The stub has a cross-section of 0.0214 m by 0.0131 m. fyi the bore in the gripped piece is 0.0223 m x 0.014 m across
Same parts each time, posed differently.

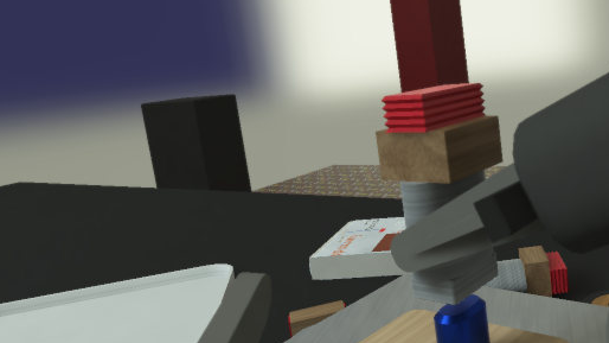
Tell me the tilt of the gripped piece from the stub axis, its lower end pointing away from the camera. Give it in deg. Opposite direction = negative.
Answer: 0
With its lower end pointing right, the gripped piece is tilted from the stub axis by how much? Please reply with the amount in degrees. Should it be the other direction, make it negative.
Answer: 0
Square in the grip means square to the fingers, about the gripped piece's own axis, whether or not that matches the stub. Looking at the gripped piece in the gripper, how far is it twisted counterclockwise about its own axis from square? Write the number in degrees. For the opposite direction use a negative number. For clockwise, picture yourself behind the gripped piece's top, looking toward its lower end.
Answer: 0
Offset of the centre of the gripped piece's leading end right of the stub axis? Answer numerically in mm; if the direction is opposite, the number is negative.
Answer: 0
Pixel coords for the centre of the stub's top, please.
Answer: (459, 304)
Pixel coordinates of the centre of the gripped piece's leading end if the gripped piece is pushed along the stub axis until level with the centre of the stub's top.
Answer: (459, 304)

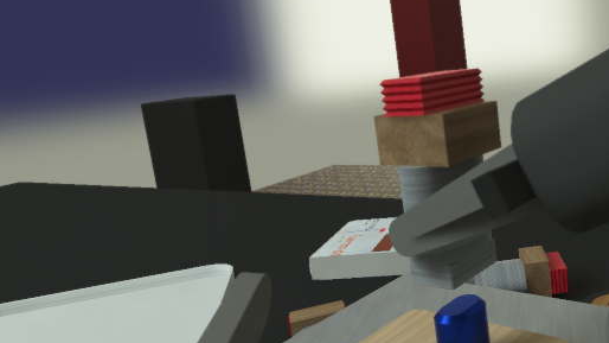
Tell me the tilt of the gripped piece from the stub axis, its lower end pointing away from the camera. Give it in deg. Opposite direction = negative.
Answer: 0
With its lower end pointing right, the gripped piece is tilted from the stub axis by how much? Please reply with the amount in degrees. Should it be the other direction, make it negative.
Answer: 0
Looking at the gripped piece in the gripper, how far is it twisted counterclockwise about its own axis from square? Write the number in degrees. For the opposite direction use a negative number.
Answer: 0
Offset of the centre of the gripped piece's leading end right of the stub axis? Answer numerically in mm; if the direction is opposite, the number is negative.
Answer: 0
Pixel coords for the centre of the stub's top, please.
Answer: (459, 304)
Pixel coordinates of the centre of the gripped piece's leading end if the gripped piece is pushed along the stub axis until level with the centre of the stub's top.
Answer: (459, 304)

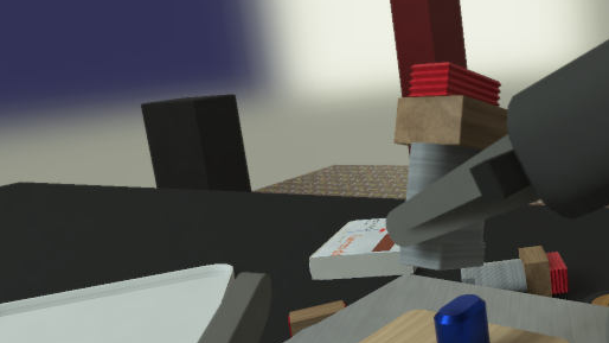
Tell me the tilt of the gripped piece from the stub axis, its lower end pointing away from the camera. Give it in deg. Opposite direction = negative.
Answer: -14
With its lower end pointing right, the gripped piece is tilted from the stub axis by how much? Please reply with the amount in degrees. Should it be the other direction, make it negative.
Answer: -12
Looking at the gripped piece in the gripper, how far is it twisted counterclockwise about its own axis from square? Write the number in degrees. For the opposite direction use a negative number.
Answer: 0
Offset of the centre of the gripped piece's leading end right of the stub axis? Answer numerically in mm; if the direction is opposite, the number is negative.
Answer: -4
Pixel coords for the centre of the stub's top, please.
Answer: (459, 304)
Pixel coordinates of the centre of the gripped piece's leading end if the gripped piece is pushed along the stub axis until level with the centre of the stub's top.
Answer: (446, 302)

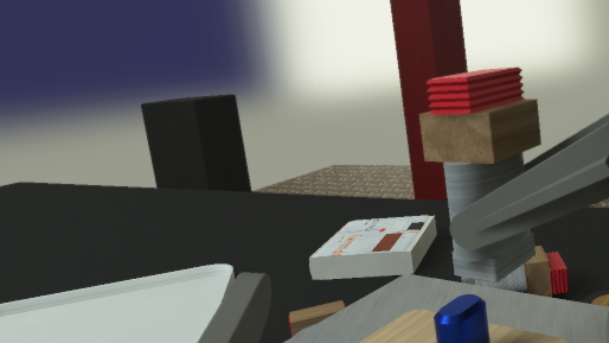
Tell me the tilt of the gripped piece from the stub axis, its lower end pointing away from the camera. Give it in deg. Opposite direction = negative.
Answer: 0
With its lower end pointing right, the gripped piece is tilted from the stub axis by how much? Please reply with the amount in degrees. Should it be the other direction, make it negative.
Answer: 0
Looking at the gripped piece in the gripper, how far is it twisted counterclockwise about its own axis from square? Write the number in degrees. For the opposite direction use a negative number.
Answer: -16
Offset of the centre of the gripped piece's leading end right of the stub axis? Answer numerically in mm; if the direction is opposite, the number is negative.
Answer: 14
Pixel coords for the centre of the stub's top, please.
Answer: (459, 304)
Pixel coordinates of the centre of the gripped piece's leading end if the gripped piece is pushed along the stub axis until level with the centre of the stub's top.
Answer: (499, 292)

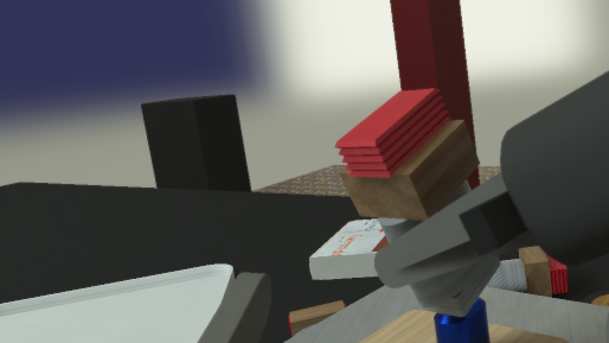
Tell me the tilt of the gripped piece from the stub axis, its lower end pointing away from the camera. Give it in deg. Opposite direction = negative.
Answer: 15
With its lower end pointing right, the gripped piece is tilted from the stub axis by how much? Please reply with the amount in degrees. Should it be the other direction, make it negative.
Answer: 14
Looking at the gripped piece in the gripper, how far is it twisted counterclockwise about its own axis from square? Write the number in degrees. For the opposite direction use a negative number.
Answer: 0
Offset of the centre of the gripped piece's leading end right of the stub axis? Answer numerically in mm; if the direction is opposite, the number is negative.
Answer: 2
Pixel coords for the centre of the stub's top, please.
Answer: (459, 304)
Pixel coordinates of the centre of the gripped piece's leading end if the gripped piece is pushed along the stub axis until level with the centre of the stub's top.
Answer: (464, 304)

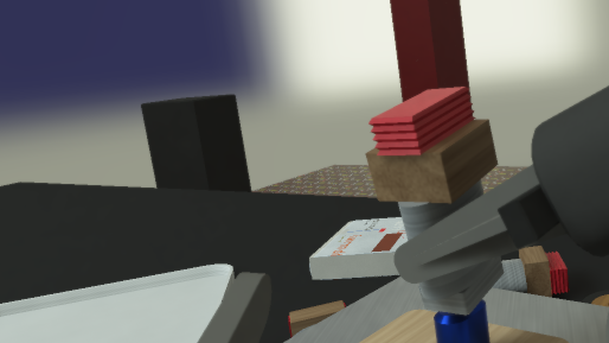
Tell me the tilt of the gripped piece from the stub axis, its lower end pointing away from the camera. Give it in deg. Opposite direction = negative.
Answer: 7
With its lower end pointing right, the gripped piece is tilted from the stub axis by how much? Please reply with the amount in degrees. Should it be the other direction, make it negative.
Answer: 6
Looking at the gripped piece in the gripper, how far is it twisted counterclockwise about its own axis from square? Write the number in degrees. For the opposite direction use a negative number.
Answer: 0
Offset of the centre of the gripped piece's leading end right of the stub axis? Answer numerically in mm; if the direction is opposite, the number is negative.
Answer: 3
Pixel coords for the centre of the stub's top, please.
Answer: (459, 304)
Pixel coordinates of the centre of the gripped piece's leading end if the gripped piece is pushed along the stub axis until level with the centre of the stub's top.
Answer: (466, 303)

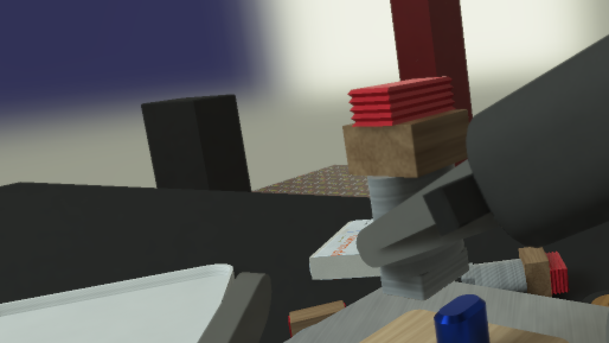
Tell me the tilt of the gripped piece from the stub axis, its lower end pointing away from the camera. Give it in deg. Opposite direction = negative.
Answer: 0
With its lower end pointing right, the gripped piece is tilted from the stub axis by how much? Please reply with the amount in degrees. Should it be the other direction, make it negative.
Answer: 0
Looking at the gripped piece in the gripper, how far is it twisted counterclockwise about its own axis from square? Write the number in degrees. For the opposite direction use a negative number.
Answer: 2
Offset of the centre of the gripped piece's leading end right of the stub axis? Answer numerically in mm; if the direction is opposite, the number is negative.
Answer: -10
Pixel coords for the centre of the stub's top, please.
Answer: (459, 304)
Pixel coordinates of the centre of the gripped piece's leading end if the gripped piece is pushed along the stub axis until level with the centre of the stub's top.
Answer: (430, 309)
